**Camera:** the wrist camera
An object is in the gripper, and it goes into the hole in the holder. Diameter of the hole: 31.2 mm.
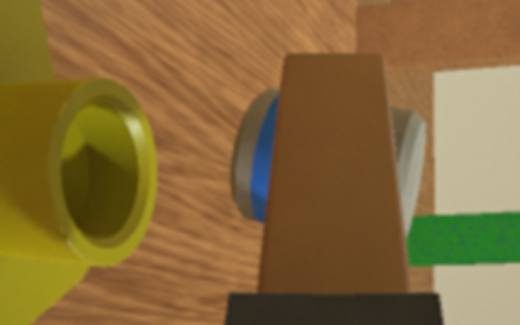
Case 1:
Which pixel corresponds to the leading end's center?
(253, 152)
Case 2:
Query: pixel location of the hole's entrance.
(109, 171)
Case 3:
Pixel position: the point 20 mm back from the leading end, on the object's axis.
(341, 169)
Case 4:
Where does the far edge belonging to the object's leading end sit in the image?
(271, 152)
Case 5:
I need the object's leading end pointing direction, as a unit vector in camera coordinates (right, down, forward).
[-0.96, -0.13, 0.25]
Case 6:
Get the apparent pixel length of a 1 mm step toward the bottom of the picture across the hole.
4.4
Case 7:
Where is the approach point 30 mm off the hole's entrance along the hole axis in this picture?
(227, 172)
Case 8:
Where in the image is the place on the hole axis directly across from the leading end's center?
(235, 172)
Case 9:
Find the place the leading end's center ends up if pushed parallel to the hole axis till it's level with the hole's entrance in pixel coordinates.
(132, 154)
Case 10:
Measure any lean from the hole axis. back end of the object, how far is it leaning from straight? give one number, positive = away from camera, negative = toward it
+4°
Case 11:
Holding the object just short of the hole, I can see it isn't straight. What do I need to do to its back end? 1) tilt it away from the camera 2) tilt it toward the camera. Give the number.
2
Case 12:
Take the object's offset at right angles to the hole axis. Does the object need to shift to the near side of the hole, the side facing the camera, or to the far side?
near
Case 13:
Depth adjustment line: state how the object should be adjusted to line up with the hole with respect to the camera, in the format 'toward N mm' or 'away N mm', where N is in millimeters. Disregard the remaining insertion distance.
toward 9.6 mm
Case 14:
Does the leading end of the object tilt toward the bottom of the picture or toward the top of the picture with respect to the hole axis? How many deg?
12° up
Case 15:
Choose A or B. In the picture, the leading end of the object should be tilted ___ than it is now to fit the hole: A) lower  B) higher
A
